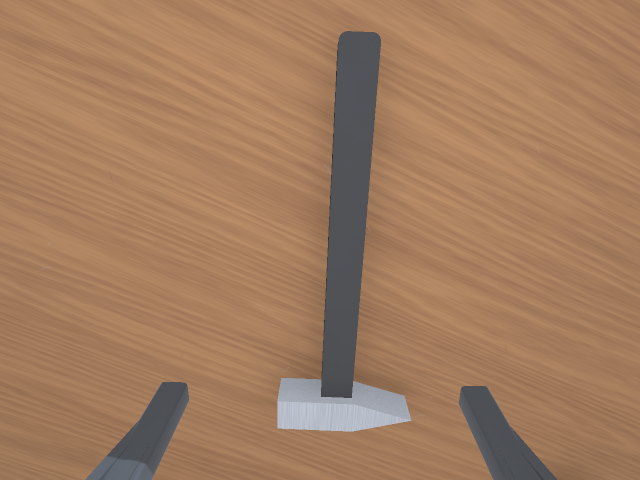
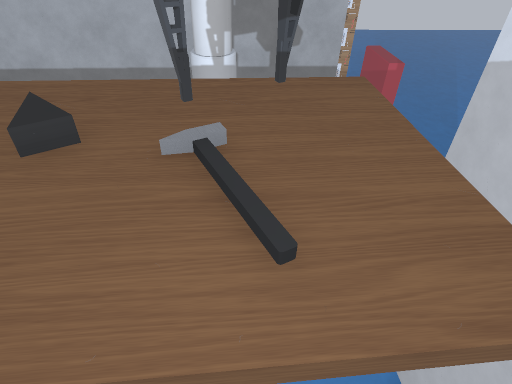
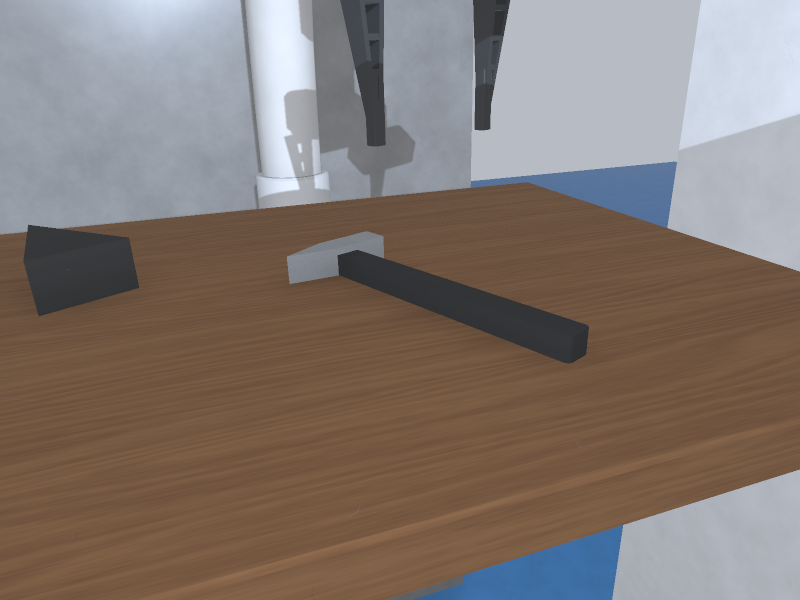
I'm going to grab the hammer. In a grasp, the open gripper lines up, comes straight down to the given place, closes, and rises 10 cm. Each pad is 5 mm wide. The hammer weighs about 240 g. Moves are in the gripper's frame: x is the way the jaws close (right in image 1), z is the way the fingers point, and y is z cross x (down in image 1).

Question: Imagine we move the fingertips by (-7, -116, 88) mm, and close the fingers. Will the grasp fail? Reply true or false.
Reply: true

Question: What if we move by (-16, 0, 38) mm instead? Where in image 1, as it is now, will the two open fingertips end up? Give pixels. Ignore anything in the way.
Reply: (183, 325) and (389, 327)

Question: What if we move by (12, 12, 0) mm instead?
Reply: (228, 421) and (490, 425)

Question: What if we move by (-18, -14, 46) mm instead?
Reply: (180, 285) and (382, 287)
